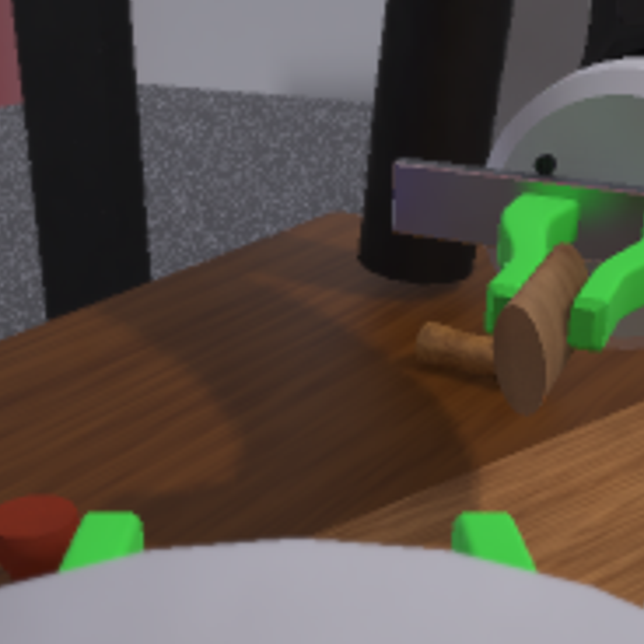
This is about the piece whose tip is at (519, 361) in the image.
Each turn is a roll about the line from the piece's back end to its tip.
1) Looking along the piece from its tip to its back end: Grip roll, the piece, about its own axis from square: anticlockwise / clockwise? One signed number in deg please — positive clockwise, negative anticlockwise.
-12
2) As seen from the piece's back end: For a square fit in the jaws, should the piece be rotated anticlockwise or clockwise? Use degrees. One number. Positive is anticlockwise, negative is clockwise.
12
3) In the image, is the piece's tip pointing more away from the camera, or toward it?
Toward
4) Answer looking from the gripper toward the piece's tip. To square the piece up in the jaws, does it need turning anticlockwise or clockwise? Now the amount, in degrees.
12° anticlockwise
